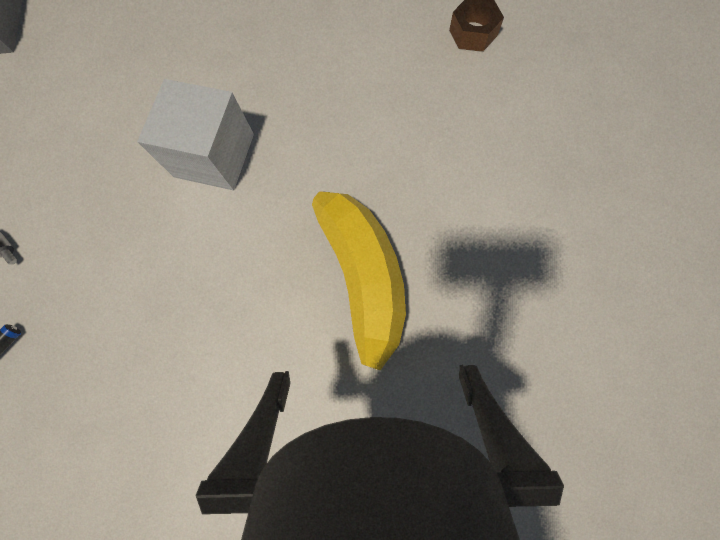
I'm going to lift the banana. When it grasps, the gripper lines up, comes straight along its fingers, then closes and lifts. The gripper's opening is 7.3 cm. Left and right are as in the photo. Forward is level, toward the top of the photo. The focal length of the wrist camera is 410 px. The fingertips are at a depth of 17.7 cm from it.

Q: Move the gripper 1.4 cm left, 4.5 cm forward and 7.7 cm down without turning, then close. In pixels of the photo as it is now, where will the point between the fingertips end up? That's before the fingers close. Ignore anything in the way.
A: (352, 303)

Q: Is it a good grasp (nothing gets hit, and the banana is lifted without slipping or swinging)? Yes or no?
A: Yes

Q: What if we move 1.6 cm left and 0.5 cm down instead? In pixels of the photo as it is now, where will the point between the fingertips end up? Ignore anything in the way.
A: (337, 373)

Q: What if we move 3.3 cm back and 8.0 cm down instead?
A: (375, 432)

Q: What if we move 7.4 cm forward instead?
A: (372, 214)

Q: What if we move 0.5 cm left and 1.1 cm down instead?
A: (363, 374)

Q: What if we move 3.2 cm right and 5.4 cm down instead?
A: (432, 374)

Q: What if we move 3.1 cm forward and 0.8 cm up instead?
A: (373, 300)

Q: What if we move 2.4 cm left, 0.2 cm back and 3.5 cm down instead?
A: (327, 377)
